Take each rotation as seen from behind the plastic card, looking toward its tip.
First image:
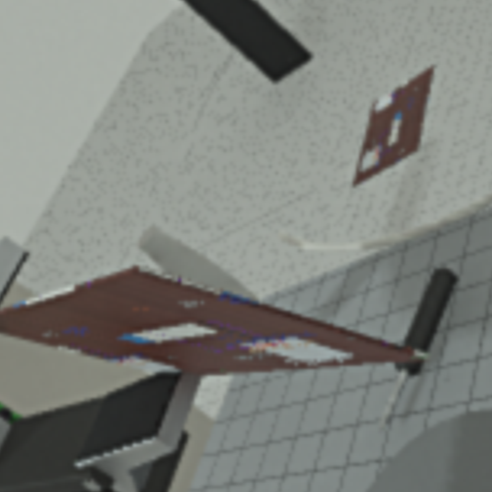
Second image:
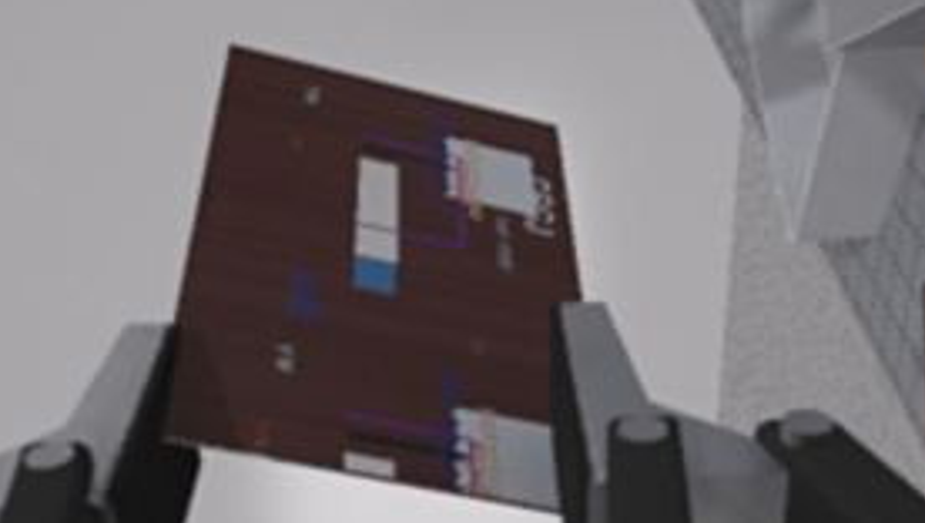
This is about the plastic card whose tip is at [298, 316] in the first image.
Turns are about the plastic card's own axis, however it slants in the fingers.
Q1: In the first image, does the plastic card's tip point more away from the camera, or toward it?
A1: Toward
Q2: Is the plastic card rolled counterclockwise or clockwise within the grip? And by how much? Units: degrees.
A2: Clockwise, 19°
